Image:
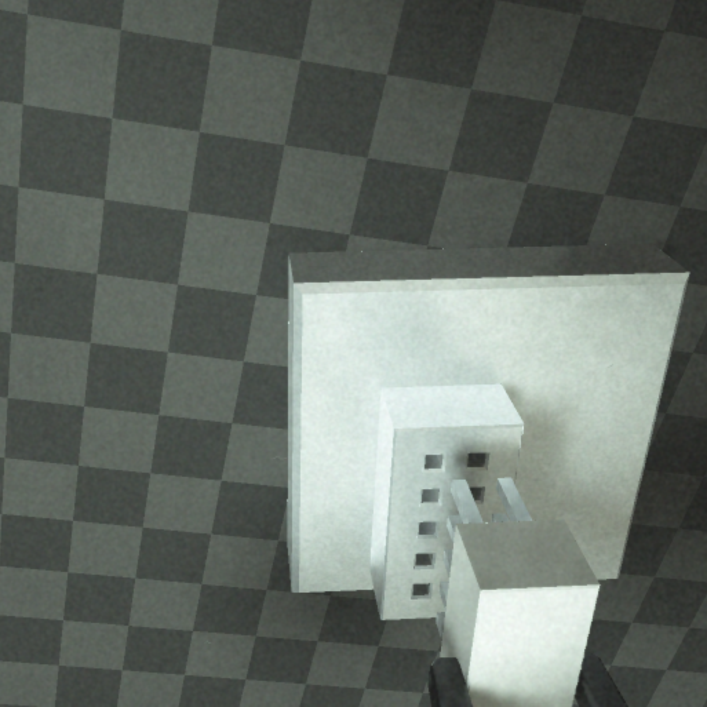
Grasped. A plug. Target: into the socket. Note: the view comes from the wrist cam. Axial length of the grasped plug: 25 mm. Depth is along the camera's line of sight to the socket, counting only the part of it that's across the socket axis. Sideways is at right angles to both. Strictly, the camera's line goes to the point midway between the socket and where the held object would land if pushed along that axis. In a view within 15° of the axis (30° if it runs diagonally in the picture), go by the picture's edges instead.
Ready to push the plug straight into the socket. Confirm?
No. Move the plug 2.5 mm left and 0.8 mm away from the camera. Then push it straight in.

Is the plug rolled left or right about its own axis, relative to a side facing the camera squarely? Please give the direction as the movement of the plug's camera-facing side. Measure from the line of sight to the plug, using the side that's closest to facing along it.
Right
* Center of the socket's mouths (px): (448, 529)
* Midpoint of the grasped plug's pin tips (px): (471, 552)
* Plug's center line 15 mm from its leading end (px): (499, 627)
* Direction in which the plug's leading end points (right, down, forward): [-0.05, -0.38, 0.92]
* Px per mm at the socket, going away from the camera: 3.9
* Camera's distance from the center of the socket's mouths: 15.6 cm
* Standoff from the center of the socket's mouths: 7.2 mm
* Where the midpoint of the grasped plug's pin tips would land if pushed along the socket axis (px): (460, 522)
